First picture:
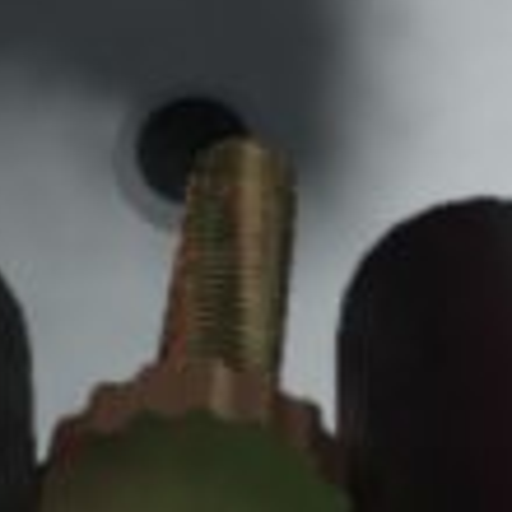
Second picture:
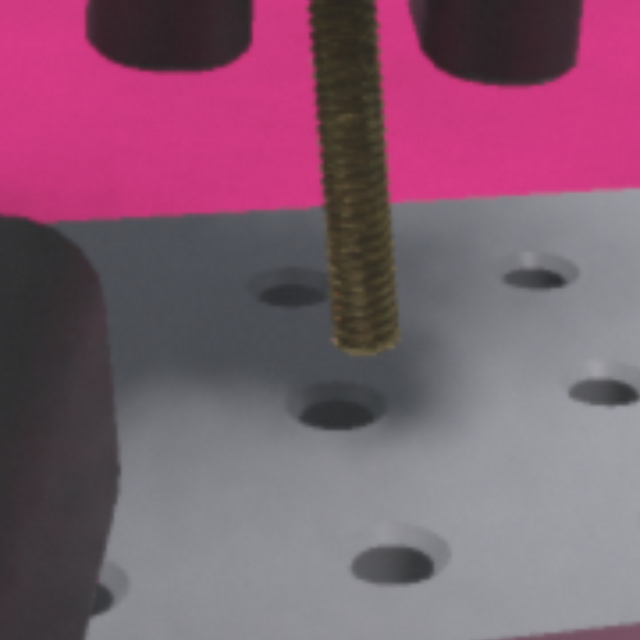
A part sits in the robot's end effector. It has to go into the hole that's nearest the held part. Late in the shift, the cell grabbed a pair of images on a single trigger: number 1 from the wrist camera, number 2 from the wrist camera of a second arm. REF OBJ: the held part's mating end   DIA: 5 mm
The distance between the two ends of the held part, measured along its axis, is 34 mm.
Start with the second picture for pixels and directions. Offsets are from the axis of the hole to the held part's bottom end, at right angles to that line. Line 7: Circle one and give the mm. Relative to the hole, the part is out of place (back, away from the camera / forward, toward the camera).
Back, away from the camera, 1 mm
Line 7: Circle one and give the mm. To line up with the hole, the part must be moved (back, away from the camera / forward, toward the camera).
Forward, toward the camera, 1 mm
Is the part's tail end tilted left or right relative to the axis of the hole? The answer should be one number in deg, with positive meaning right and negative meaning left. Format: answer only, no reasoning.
-5.3
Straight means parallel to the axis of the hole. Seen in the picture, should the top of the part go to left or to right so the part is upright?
right
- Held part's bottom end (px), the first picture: (244, 188)
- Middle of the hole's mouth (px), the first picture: (194, 159)
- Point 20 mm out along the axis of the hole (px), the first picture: (207, 340)
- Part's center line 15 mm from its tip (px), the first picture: (223, 332)
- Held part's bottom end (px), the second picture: (366, 340)
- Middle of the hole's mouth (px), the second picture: (336, 405)
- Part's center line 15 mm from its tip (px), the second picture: (352, 151)
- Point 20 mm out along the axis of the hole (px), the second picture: (343, 151)
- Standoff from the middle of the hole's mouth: 5 mm
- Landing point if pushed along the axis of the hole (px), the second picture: (364, 401)
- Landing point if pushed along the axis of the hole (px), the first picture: (239, 148)
